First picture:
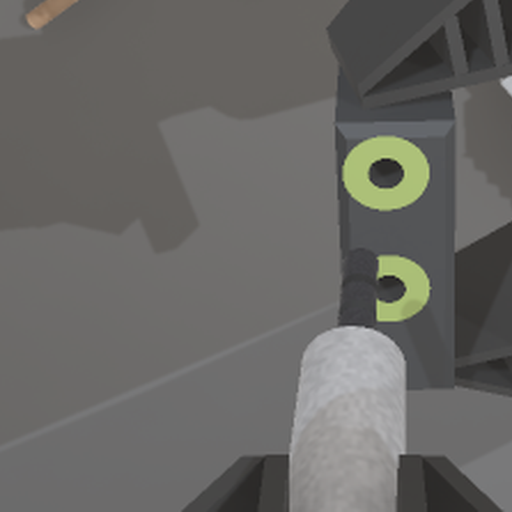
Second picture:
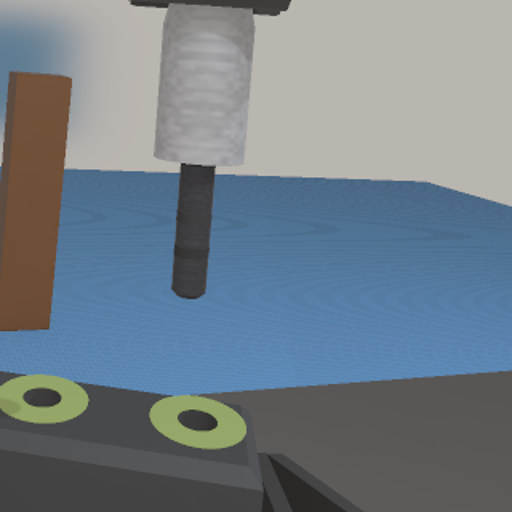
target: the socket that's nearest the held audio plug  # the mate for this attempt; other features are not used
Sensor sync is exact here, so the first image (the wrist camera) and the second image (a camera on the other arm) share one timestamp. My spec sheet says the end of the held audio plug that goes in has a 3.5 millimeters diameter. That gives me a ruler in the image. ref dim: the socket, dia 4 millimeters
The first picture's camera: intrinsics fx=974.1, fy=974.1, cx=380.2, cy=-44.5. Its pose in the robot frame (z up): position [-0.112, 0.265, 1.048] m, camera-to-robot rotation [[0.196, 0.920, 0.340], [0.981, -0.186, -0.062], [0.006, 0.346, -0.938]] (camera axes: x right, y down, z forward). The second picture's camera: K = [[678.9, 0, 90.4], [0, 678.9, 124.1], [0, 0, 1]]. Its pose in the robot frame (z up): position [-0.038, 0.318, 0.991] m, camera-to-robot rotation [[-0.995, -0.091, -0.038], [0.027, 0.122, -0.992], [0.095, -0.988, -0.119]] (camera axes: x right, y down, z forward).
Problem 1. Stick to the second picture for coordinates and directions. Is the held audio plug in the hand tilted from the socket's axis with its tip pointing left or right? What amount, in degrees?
Right, 1°
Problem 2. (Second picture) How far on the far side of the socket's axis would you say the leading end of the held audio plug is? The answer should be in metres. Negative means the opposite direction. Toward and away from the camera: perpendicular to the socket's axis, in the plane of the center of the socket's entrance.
0.0025
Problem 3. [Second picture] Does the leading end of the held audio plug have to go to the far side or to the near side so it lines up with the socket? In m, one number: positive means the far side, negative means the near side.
-0.0025
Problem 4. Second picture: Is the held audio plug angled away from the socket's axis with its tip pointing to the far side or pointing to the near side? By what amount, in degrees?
Near side, 2°
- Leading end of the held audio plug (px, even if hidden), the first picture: [361, 258]
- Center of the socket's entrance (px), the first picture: [386, 173]
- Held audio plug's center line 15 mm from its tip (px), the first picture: [353, 375]
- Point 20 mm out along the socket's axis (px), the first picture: [388, 299]
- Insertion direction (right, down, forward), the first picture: [0.00, -0.37, 0.93]
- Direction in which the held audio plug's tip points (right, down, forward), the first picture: [0.03, -0.38, 0.92]
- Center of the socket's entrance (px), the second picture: [197, 420]
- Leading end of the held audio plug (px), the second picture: [188, 295]
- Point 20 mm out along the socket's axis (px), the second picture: [216, 225]
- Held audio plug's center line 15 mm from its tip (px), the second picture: [199, 149]
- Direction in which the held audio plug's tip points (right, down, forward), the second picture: [-0.06, 0.99, 0.08]
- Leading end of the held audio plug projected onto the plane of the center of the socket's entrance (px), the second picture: [177, 404]
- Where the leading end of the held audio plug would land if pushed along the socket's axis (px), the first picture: [362, 189]
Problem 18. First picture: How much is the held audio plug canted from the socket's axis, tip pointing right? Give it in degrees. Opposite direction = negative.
2
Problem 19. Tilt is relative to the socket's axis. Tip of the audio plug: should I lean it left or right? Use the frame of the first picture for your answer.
Left.
